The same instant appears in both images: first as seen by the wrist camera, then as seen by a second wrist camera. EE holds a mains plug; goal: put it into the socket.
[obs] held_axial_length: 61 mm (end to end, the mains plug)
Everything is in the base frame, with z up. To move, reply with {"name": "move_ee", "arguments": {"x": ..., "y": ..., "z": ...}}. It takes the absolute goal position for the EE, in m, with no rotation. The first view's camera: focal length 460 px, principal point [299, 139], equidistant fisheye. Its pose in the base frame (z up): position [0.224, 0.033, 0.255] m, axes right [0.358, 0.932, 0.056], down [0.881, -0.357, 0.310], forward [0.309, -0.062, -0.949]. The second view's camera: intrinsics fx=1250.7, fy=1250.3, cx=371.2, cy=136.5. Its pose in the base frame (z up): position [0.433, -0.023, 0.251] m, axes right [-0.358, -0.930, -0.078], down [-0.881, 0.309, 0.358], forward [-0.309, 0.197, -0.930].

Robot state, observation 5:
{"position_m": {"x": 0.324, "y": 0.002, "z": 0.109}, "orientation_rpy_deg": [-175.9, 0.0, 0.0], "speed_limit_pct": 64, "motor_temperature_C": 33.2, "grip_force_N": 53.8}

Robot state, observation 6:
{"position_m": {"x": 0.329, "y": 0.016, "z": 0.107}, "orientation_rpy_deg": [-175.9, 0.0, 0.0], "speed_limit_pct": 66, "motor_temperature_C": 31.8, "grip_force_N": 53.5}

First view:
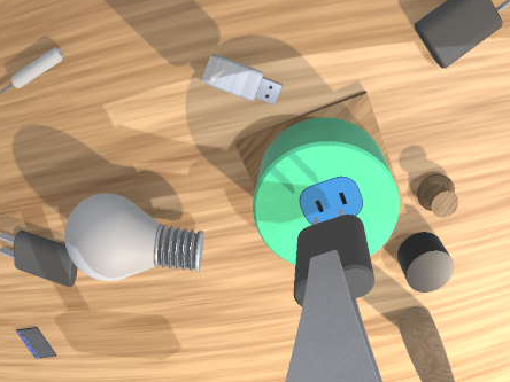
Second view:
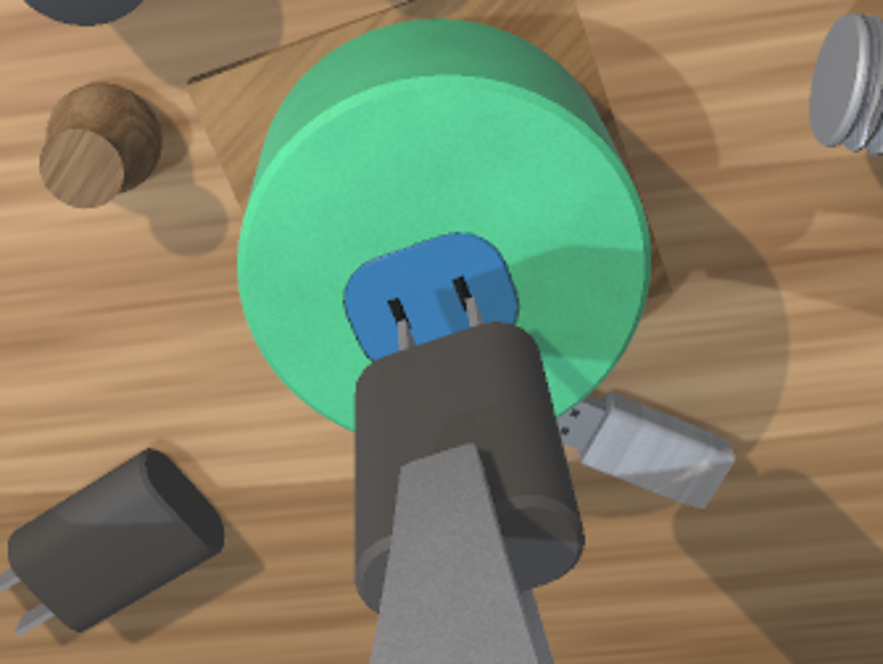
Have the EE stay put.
{"name": "move_ee", "arguments": {"x": 0.329, "y": 0.016, "z": 0.107}}
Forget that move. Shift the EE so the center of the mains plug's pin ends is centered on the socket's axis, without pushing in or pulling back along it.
{"name": "move_ee", "arguments": {"x": 0.327, "y": 0.018, "z": 0.107}}
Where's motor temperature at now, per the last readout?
31.8 C
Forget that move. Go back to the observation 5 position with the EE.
{"name": "move_ee", "arguments": {"x": 0.324, "y": 0.002, "z": 0.109}}
